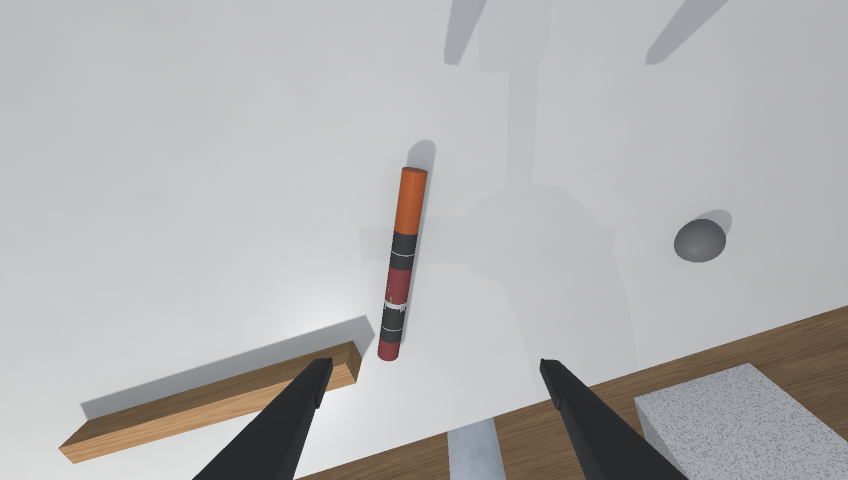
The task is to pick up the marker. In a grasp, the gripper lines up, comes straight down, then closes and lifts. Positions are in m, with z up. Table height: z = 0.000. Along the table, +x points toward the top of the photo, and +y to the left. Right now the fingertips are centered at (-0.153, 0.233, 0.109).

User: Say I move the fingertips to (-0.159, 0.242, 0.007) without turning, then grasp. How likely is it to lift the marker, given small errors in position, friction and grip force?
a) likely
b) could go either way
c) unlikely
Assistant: a

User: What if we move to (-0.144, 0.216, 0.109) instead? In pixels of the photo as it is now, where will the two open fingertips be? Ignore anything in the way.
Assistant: (370, 345) and (581, 347)

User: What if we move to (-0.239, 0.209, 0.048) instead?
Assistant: (402, 407) and (534, 407)

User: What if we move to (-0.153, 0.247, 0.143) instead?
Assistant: (264, 431) and (525, 433)

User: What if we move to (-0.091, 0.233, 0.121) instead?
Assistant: (307, 233) and (571, 234)

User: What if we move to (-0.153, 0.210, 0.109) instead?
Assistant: (386, 363) and (593, 364)

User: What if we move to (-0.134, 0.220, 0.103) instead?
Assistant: (362, 316) and (570, 317)

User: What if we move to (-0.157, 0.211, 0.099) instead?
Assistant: (387, 354) and (581, 355)
